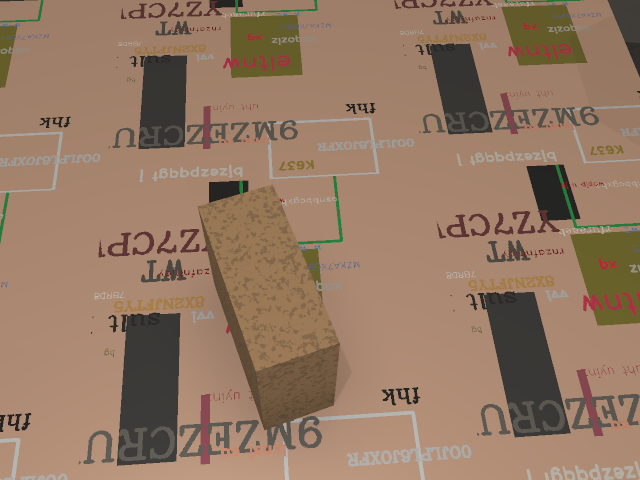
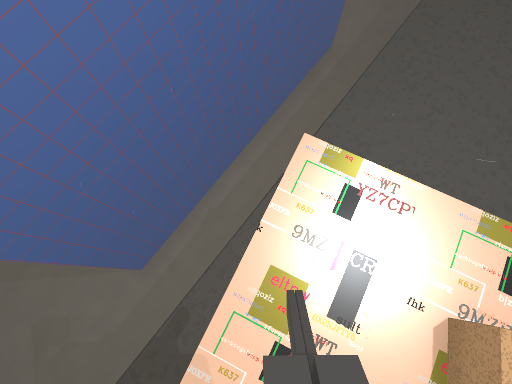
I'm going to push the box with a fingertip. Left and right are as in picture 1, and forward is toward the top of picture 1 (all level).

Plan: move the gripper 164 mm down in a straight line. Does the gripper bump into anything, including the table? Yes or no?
No
